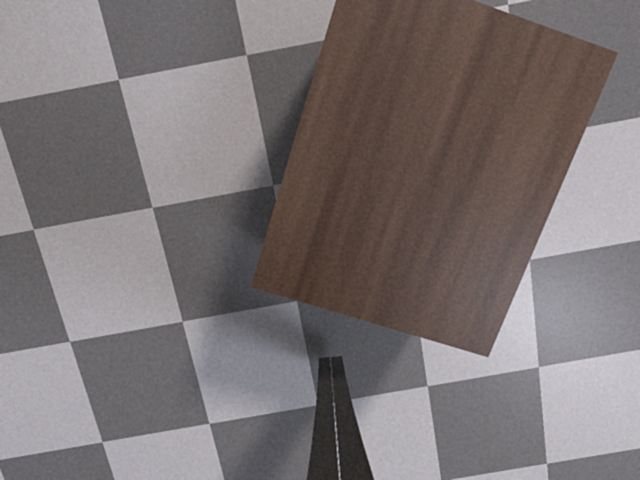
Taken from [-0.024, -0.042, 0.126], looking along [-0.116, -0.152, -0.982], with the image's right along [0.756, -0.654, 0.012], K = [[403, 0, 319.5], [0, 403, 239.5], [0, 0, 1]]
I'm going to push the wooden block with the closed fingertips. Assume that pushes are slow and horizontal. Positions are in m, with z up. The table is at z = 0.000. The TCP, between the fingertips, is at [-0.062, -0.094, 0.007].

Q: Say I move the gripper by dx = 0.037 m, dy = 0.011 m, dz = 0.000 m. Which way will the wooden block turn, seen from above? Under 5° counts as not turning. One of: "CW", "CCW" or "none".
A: CCW

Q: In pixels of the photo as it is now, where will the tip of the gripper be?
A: [398, 265]

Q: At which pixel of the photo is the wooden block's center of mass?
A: [404, 172]

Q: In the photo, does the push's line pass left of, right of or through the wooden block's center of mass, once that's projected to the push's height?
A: Right of it

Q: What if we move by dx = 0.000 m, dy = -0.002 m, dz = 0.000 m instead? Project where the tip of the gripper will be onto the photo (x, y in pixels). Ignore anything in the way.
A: [334, 368]

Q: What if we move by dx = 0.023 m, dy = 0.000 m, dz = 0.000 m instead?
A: [386, 320]
